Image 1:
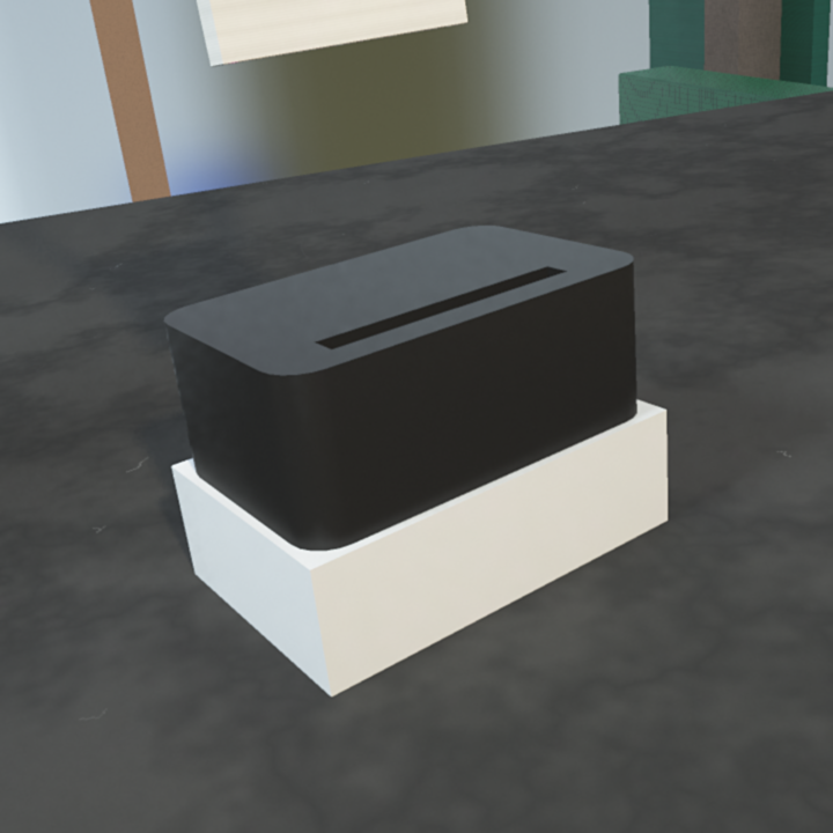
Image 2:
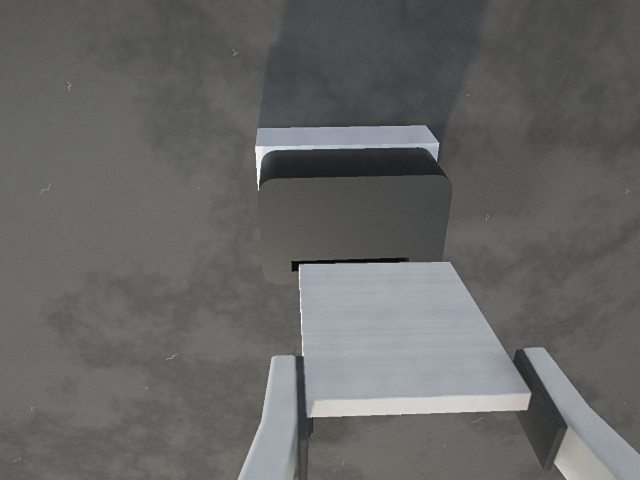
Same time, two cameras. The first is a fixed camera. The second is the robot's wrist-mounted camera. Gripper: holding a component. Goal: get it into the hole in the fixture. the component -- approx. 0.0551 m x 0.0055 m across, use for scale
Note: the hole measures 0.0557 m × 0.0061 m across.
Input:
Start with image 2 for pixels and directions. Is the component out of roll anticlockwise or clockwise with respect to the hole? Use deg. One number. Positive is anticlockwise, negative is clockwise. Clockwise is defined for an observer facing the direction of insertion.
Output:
-1
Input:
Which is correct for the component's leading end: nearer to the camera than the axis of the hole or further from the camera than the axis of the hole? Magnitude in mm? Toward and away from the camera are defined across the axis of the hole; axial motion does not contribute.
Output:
Nearer, 27.2 mm
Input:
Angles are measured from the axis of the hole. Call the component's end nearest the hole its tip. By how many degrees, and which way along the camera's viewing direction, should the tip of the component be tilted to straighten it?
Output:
5° toward the camera
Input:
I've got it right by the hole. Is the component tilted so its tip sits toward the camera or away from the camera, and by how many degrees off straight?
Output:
Tip away from the camera, 5°
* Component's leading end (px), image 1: (346, 43)
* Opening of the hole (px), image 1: (448, 304)
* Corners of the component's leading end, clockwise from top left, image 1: (211, 67), (223, 64), (467, 22), (452, 25)
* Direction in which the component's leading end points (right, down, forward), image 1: [0.17, 0.93, 0.33]
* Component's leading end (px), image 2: (374, 269)
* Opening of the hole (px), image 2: (350, 264)
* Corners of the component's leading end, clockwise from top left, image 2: (299, 264), (449, 261), (447, 274), (299, 277)
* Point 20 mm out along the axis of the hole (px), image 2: (355, 289)
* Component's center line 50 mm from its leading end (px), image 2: (402, 356)
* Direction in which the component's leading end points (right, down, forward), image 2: [-0.06, -0.43, 0.90]
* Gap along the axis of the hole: 46.6 mm
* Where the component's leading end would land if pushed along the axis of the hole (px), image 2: (358, 210)
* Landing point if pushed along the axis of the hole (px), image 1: (375, 276)
